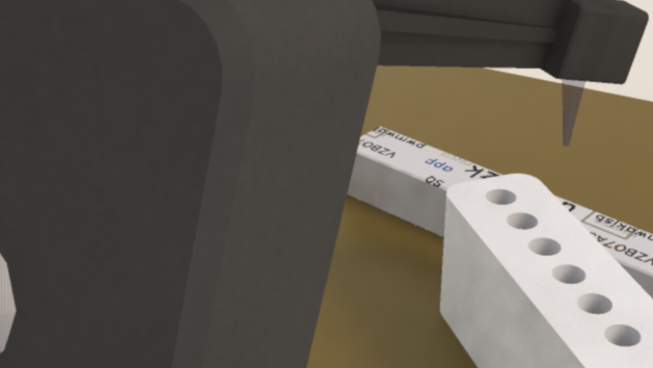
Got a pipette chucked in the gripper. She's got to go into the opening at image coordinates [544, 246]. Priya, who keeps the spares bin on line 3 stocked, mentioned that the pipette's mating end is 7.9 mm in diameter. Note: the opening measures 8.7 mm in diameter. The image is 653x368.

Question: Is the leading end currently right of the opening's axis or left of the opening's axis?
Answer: Right

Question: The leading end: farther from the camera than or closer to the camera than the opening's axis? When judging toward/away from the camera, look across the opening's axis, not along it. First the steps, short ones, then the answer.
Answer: Leading end at (565, 144), opening at (544, 246)
Gap along the axis ≈ 25.6 mm
Pushed straight in, it lands at (555, 229)
Its miss has a component of 18.3 px farther from the camera
Scale that way ≈ 2.02 px/mm
Offset = 18.3 / 2.02 = 9.1 mm
Answer: Farther
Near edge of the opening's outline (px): (543, 255)
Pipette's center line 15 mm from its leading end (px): (572, 91)
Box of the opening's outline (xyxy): [528, 237, 561, 255]
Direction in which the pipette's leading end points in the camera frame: [-0.03, 0.82, 0.57]
